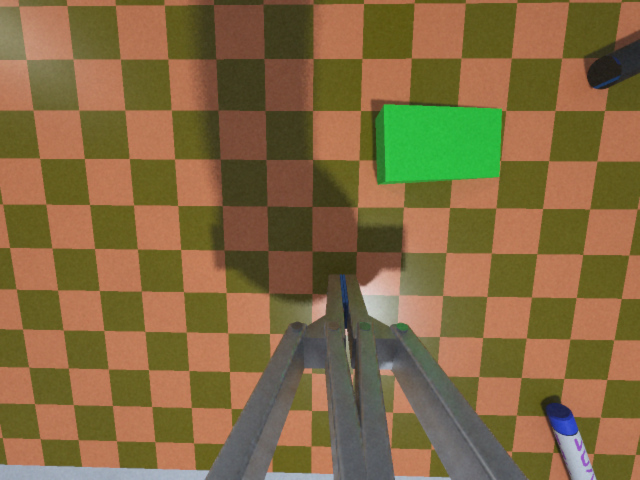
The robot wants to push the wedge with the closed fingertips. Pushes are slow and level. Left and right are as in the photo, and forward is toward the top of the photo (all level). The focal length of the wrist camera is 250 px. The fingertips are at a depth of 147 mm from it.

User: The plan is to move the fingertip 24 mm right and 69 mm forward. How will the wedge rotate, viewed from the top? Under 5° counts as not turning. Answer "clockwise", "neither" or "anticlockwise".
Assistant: clockwise
